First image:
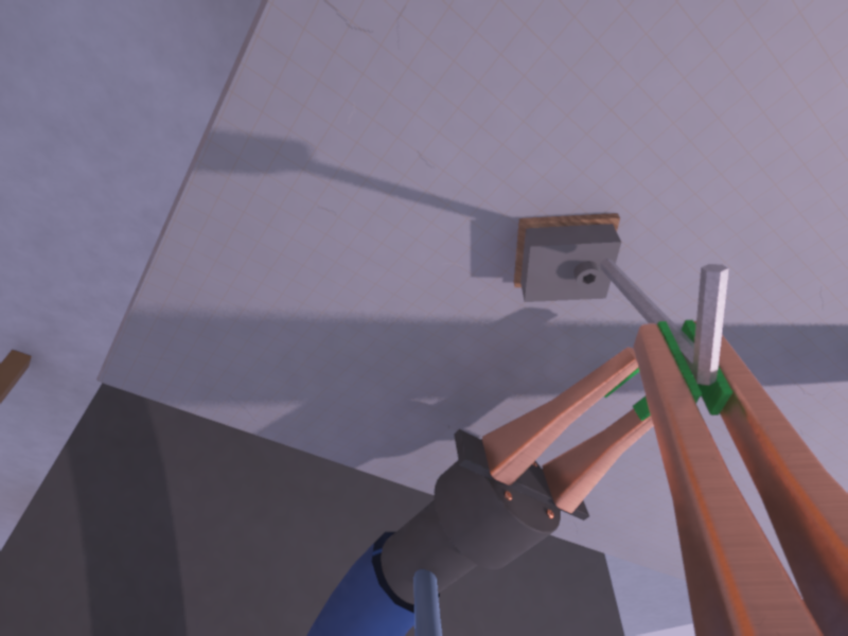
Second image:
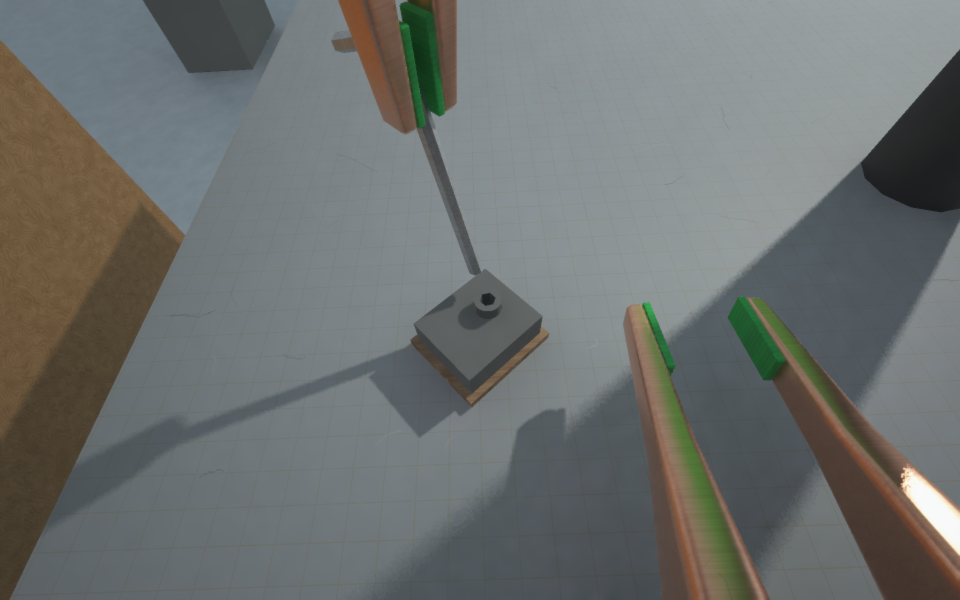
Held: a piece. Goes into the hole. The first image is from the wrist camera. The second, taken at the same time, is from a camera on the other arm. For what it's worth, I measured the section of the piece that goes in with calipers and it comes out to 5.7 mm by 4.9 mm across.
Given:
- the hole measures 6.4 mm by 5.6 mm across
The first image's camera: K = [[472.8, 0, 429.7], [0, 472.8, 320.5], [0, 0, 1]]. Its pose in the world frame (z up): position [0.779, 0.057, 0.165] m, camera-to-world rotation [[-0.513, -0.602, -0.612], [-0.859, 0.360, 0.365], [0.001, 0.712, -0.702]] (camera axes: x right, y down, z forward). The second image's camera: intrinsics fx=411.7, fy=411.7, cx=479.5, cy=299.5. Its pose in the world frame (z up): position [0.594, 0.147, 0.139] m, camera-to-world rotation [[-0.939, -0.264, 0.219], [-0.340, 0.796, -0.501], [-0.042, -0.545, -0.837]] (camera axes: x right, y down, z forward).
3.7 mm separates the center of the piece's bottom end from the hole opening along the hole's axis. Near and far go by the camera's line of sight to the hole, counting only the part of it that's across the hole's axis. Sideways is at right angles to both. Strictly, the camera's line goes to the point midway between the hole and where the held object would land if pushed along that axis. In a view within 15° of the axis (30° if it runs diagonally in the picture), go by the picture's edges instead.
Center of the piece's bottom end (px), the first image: (606, 264)
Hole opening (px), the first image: (589, 278)
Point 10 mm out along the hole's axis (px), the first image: (594, 294)
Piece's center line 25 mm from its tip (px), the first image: (627, 286)
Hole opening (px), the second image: (487, 299)
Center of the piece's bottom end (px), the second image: (476, 271)
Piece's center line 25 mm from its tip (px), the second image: (457, 218)
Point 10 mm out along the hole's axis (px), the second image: (486, 284)
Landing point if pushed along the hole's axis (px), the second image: (476, 276)
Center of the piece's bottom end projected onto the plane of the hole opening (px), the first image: (603, 258)
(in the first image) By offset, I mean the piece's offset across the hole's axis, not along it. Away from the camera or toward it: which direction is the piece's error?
Toward the camera.
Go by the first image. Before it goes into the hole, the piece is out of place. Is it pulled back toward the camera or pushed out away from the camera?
Pulled back
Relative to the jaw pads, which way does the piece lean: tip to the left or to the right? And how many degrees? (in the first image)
1 degree left
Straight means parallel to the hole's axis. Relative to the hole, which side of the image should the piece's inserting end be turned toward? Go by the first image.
Right
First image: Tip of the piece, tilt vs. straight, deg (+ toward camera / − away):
-17°
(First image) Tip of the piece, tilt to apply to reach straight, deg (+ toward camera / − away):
17°
